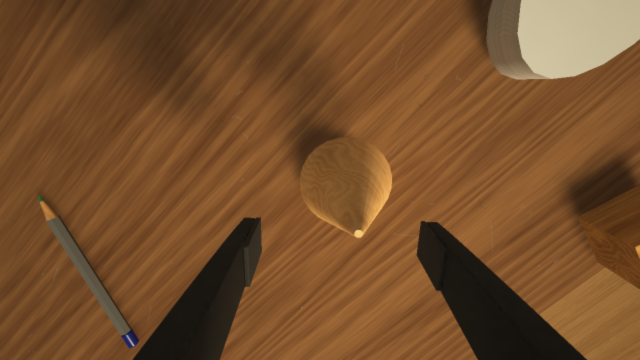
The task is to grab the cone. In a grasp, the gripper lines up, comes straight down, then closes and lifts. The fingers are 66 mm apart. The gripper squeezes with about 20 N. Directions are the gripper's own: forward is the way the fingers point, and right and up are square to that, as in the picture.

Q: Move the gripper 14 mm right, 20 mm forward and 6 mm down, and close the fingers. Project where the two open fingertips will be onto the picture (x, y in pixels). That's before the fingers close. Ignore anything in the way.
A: [298, 226] and [434, 230]

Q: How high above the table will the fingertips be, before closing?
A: 61 mm

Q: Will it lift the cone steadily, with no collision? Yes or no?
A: Yes
